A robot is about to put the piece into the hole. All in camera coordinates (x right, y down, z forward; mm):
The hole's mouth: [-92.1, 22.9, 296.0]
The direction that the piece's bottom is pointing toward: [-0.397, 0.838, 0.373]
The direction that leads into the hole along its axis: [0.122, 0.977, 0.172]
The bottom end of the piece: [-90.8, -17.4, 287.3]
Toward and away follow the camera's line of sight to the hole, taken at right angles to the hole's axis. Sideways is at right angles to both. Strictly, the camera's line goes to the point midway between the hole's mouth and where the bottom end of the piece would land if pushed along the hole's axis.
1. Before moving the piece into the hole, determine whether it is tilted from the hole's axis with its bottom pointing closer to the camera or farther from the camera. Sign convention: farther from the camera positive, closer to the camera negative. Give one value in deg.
24.0
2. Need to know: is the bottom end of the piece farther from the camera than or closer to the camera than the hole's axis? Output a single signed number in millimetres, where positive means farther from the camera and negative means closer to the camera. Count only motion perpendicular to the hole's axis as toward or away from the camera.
-3
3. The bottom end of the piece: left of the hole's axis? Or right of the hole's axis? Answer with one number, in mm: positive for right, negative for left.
6
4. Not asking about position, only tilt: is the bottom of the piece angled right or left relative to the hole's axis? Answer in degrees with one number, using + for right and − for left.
-23.9
